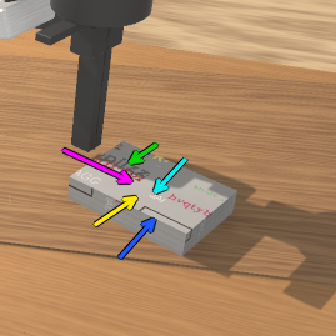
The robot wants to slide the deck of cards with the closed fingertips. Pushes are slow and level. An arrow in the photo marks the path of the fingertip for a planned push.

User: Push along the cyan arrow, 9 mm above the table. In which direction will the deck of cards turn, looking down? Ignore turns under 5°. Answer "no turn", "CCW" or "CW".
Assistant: no turn
